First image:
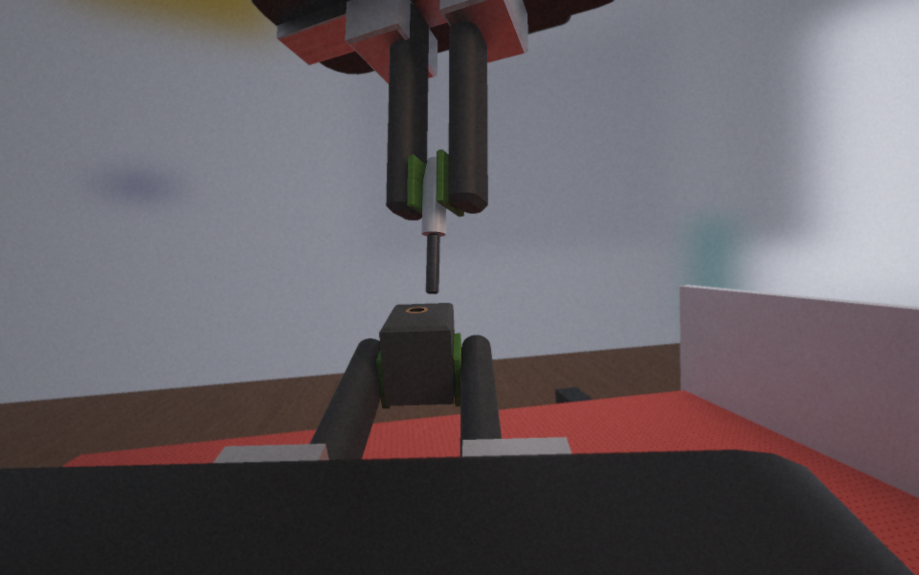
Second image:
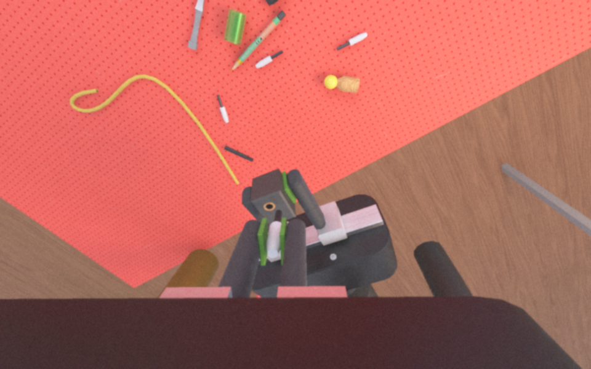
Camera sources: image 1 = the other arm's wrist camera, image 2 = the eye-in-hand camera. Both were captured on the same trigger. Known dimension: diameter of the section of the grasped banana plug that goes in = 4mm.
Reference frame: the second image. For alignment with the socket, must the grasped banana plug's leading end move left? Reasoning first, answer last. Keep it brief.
Tip at [278, 212], socket at [269, 206]
Gap along the axis ≈ 5.4 mm
Pushed straight in, it lands at [278, 205]
Its miss has a component of 9.2 px right
Scale that way ≈ 1.67 px/mm
Offset = 9.2 / 1.67 = 5.5 mm
Answer: yes
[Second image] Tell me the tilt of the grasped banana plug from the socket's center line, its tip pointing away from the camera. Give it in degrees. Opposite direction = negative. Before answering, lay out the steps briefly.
If it were straight, the grasped banana plug would be seen about 45° from end-on
It's seen about 27° from end-on
Its tail end leans 45 - 27 = 18° towards the camera, so its tip points away from the camera
Answer: +18
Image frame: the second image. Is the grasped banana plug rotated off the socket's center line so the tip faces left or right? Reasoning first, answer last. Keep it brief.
Tip at [278, 212]
30 mm back along its center line: [274, 240]
If it were straight, that would be at [280, 255]
The difference has a component of 5.6 px left
At about 2.04 px/mm, that's 5.6 / 2.04 = 2.7 mm
Its tail end leans asin(2.7 / 30) = 5° that way, so its tip points right
Answer: right
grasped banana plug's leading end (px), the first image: [432, 293]
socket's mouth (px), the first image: [416, 310]
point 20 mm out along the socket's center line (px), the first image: [412, 244]
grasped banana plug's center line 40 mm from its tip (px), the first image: [435, 163]
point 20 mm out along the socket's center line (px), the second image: [269, 232]
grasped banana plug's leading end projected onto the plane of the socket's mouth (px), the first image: [433, 311]
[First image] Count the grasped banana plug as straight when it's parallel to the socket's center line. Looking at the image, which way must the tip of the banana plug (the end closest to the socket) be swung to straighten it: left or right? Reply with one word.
right
